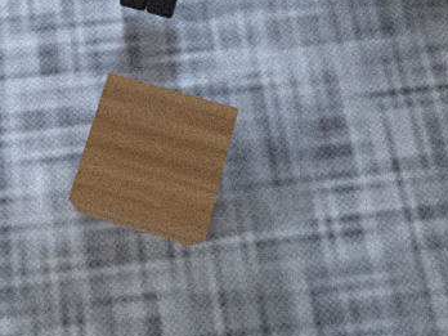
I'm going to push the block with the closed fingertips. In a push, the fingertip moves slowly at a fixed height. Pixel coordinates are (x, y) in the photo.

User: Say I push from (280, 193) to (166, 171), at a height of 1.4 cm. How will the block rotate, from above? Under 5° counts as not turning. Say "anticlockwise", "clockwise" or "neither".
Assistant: neither
